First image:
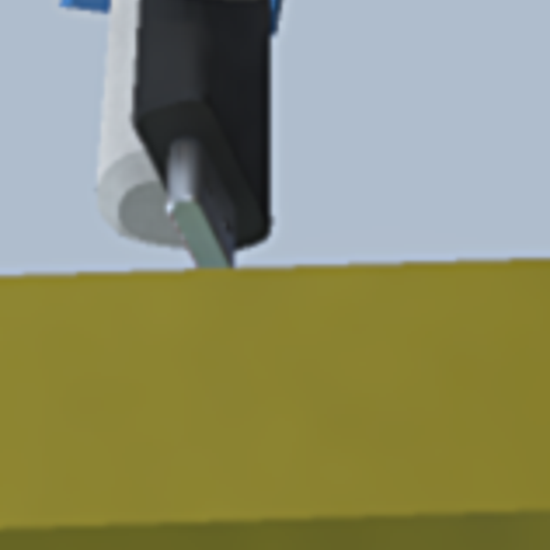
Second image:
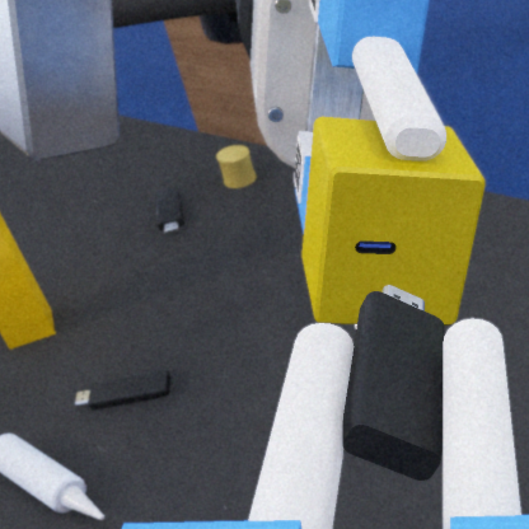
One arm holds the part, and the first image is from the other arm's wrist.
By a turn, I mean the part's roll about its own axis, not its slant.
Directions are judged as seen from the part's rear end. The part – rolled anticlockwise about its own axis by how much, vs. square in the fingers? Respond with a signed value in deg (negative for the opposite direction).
-30
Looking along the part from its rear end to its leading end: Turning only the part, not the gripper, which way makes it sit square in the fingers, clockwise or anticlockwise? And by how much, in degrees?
30 deg anticlockwise
